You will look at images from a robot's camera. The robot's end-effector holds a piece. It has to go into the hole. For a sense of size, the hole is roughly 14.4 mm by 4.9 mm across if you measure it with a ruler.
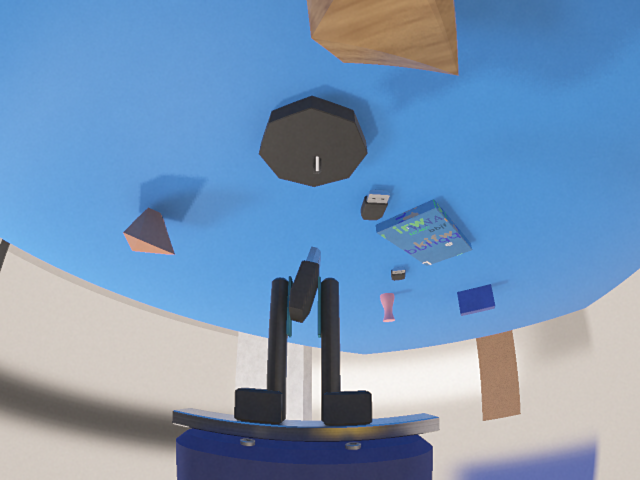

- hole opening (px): x=317, y=165
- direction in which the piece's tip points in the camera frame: [0.23, -0.68, 0.69]
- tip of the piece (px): x=316, y=257

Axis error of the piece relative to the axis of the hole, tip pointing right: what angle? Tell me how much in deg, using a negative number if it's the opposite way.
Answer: 14

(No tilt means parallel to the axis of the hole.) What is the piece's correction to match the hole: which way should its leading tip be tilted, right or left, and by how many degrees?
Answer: Left, 14 degrees

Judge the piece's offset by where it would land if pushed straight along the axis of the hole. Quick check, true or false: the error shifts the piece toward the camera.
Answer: False

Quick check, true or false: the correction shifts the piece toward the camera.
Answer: True
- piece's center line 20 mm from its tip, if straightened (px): x=315, y=300
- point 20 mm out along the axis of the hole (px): x=316, y=194
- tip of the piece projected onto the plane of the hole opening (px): x=317, y=169

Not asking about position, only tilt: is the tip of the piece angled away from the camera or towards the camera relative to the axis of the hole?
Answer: away

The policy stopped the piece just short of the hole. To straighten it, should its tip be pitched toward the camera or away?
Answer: Its tip should be pitched toward the camera.

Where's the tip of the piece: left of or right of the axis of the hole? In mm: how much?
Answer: 0.2 mm right
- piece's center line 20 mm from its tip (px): x=303, y=293
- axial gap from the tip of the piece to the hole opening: 53.6 mm
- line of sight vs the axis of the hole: 46°
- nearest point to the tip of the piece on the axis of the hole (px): x=315, y=254
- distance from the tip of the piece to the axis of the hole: 3.2 mm
